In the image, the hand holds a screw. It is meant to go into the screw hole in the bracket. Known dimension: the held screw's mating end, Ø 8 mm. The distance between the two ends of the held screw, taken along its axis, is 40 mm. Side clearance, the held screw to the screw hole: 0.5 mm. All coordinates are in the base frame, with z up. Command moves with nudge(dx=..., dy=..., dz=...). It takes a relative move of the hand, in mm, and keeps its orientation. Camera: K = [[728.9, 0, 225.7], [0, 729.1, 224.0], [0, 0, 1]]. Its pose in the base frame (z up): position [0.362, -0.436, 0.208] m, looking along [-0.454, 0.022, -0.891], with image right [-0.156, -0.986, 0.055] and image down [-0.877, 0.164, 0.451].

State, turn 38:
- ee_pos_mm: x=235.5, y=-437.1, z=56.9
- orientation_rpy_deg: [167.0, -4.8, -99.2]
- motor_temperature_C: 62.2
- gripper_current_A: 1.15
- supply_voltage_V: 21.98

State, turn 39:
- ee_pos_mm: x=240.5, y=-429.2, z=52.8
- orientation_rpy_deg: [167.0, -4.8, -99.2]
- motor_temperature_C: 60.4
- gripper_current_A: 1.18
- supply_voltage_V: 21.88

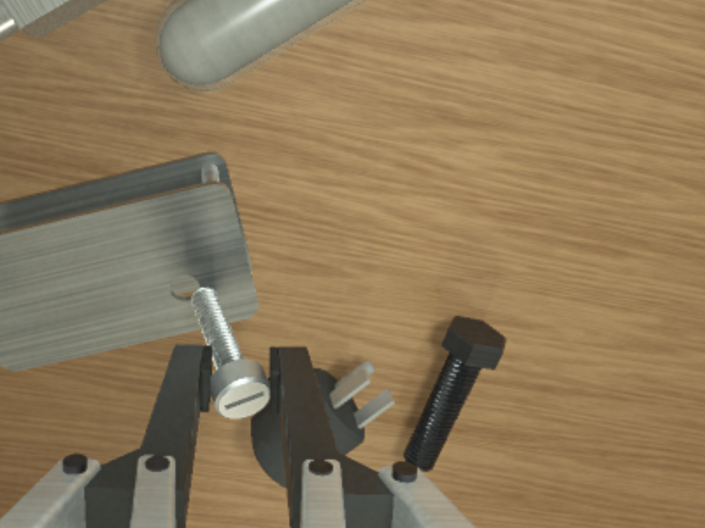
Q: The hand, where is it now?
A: x=240.5, y=-429.2, z=52.8
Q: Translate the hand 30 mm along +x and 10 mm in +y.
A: nudge(dx=30.0, dy=10.0, dz=0.0)
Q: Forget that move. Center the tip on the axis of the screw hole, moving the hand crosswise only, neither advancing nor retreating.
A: nudge(dx=3.1, dy=5.1, dz=0.0)
